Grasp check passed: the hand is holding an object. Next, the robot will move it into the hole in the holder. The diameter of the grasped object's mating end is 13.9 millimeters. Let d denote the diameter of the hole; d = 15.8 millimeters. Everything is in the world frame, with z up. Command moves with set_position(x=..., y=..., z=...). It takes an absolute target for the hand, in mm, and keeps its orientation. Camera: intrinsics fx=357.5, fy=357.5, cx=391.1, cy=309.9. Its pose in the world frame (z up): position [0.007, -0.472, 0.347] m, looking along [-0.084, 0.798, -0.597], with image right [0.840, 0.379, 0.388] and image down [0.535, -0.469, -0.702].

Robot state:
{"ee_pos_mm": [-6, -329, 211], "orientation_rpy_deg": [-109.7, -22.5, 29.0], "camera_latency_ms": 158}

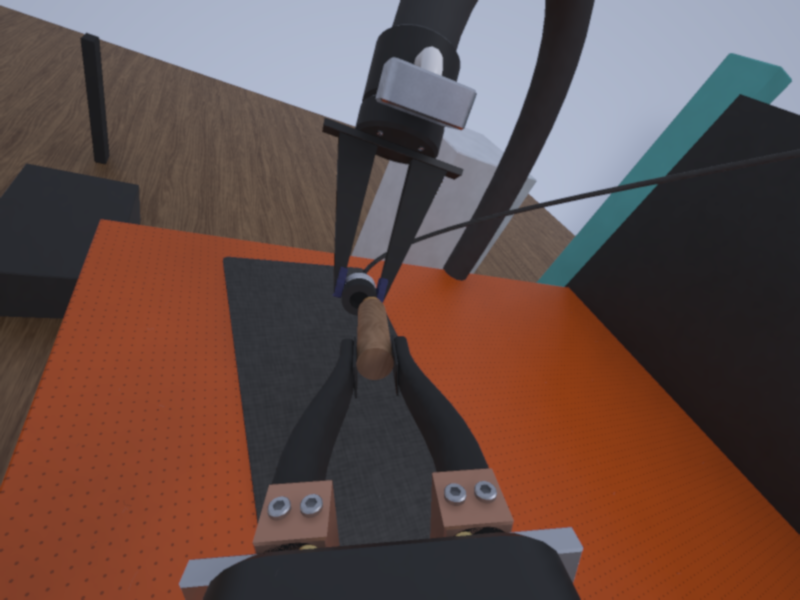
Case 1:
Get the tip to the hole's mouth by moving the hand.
set_position(x=-20, y=-309, z=193)

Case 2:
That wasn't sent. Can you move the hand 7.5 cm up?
set_position(x=-6, y=-329, z=286)
